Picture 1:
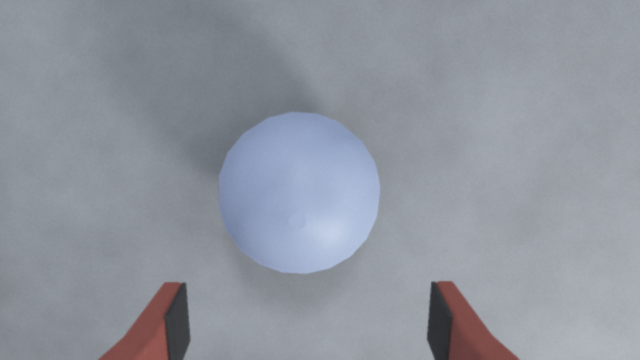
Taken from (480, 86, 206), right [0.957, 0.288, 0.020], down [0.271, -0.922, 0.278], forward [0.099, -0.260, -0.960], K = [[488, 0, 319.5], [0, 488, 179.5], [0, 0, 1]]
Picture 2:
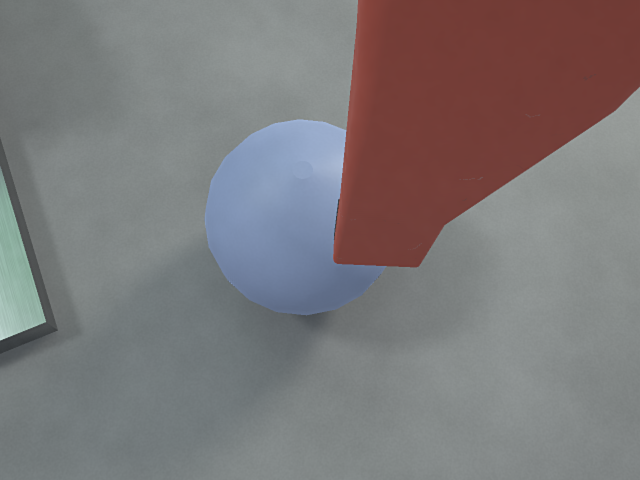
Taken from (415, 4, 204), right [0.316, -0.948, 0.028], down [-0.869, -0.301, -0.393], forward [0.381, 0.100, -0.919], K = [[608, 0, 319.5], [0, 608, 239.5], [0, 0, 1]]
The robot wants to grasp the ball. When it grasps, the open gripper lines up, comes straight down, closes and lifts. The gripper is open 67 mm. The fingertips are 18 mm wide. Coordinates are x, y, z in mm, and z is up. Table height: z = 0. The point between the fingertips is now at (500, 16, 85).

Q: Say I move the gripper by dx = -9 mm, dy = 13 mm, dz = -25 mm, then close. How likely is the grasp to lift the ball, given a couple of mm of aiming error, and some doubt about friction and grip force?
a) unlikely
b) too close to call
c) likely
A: a
